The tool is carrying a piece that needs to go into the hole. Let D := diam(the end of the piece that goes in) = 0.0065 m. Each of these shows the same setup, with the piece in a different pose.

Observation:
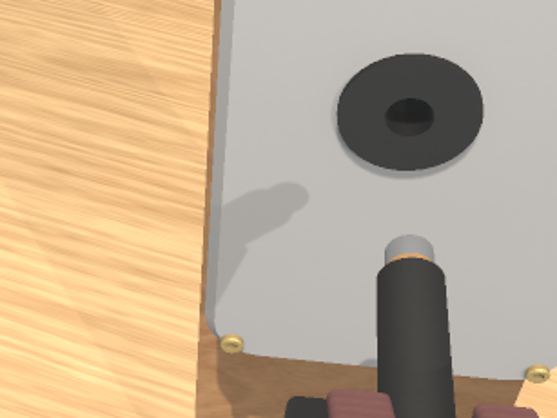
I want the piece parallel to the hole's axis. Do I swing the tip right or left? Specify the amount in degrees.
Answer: 0 degrees
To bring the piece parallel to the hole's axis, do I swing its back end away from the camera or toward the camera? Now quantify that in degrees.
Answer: 0 degrees
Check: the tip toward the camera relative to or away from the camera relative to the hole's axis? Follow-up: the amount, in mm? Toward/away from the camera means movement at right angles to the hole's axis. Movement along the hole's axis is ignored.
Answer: away, 4.5 mm
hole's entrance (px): (409, 117)
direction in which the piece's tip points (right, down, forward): [0.09, -0.71, 0.69]

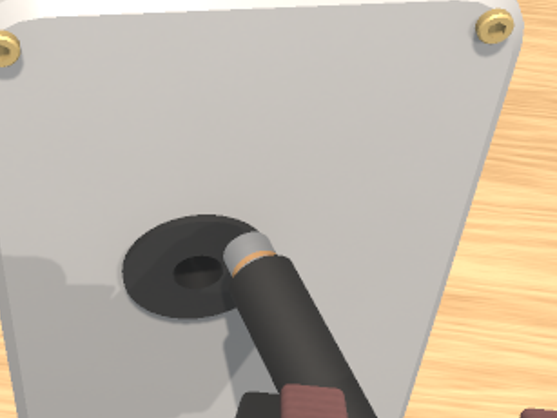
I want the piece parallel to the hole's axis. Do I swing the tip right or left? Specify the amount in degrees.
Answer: right, 13 degrees
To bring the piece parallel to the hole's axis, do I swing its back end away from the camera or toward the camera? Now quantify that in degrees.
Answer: toward, 4 degrees
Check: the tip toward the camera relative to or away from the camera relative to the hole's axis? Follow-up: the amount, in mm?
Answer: toward, 8.9 mm
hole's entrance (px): (198, 272)
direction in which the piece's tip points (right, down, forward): [-0.36, -0.71, 0.60]

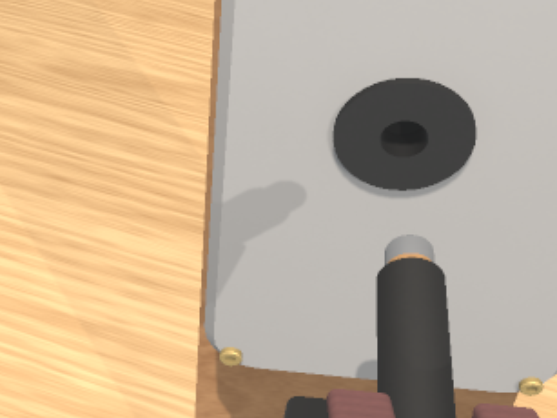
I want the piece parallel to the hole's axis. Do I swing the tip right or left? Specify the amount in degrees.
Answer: 0 degrees
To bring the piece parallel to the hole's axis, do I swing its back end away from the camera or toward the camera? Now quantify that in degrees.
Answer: 0 degrees
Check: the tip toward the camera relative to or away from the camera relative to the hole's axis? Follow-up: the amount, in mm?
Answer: 0.0 mm
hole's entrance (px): (404, 139)
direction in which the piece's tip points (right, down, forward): [0.09, -0.71, 0.69]

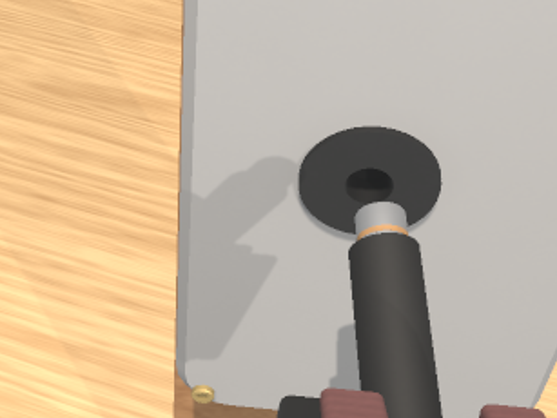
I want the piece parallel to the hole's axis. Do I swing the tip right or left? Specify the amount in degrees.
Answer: right, 4 degrees
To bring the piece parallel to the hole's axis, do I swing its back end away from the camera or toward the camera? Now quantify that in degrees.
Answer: toward, 13 degrees
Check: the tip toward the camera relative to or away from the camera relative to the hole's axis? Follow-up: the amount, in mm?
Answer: toward, 12.3 mm
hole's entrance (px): (369, 186)
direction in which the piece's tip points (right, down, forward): [-0.02, -0.85, 0.53]

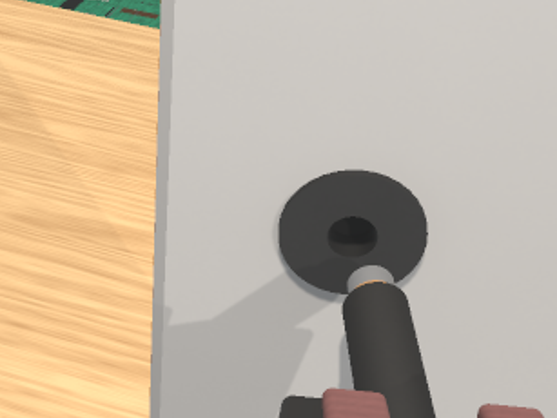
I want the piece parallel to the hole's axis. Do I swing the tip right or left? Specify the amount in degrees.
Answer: right, 5 degrees
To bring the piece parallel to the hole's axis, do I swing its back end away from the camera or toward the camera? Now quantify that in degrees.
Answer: 0 degrees
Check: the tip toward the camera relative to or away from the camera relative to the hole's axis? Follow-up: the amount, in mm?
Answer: away, 3.6 mm
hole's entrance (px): (352, 237)
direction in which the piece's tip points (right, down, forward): [-0.01, -0.58, 0.81]

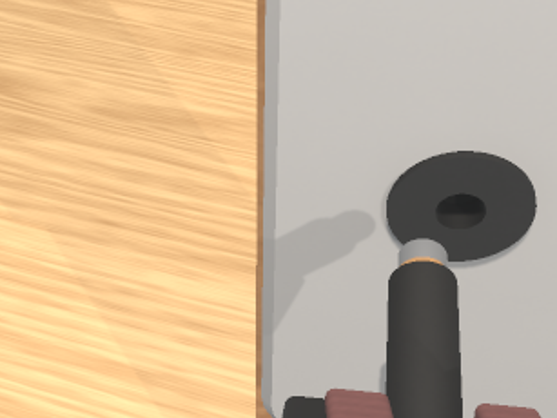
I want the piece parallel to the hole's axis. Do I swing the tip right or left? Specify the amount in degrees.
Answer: left, 2 degrees
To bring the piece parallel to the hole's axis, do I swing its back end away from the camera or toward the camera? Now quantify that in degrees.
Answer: away, 1 degree
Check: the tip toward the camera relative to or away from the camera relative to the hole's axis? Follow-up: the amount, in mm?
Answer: toward, 3.8 mm
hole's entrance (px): (460, 211)
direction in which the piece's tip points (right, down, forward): [0.13, -0.70, 0.70]
